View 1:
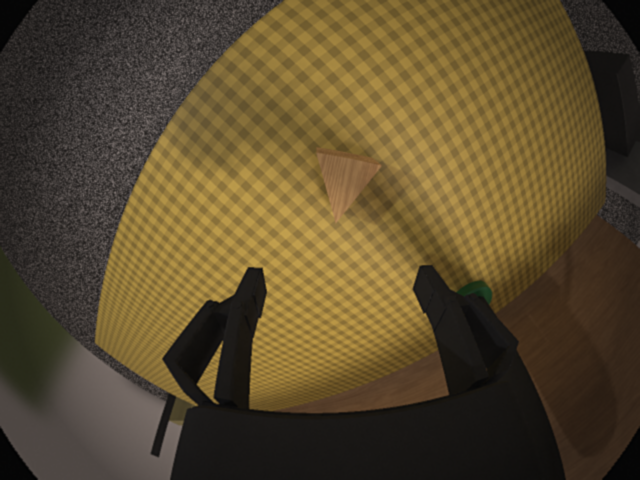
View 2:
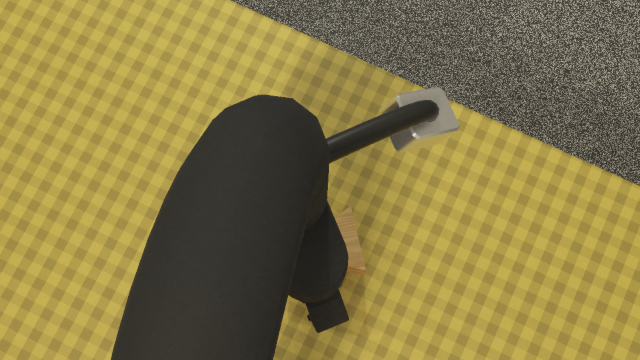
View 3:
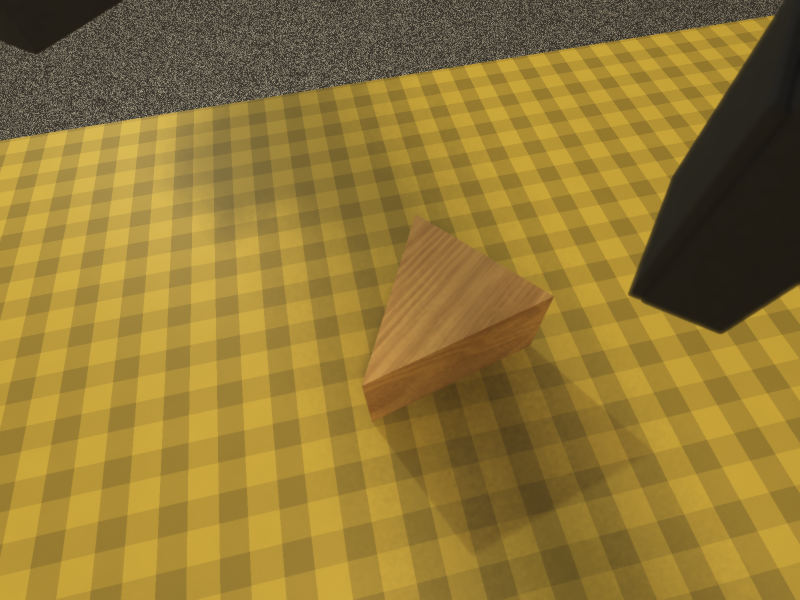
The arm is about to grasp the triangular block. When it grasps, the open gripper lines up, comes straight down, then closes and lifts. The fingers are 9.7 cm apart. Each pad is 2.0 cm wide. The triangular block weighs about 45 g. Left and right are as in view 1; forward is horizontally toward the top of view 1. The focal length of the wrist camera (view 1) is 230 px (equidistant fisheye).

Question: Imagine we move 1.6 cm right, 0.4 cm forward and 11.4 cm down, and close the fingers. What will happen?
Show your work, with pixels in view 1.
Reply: Open fingertips: [301, 204] and [392, 205]
Their height above the table: 1.7 cm
Way in: clear.
The fingers overlap it by 2.1 cm from their tips.
Width at the pads: 1.7 cm
Once gripped, the pads press on it about 25° from head-on.
Weight: about 45 g
Center of mass: [342, 176], 3.1 cm horizontally from the middle of where it's gripped
The pads can hold that.
Answer: It's held firmly, and lifts cleanly.

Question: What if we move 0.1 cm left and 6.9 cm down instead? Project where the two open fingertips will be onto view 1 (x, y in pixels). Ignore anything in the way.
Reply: [278, 228] and [387, 228]

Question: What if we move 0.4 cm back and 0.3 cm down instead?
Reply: [266, 281] and [413, 279]

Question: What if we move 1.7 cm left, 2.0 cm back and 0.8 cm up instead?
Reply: [243, 309] and [388, 309]

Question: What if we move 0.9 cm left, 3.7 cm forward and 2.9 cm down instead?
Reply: [253, 206] and [399, 206]

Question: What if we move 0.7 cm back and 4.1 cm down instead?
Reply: [275, 253] and [396, 252]

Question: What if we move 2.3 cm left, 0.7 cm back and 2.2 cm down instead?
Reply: [242, 267] and [374, 266]

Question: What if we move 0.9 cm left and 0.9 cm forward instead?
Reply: [249, 268] and [406, 267]

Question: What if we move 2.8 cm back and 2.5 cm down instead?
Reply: [275, 286] and [397, 284]
